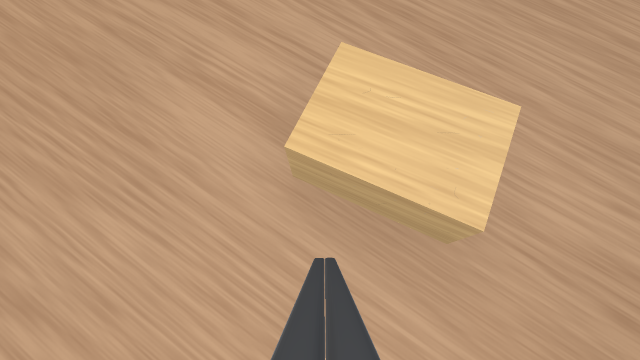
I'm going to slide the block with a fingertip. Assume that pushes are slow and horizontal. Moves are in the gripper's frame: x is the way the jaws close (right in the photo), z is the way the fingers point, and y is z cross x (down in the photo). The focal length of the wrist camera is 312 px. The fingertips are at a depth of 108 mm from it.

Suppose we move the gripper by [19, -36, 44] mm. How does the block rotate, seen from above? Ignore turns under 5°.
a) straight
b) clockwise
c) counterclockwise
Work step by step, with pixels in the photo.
The push goes from [324, 264] to [370, 119].
In the photo, it goes mostly up.
The center of mass is at [395, 145]. Projected to the push's height, it's at [401, 133].
The push's line passes left of the center of mass.
Pushing up, left of the center of mass, turns it clockwise.
Answer: b
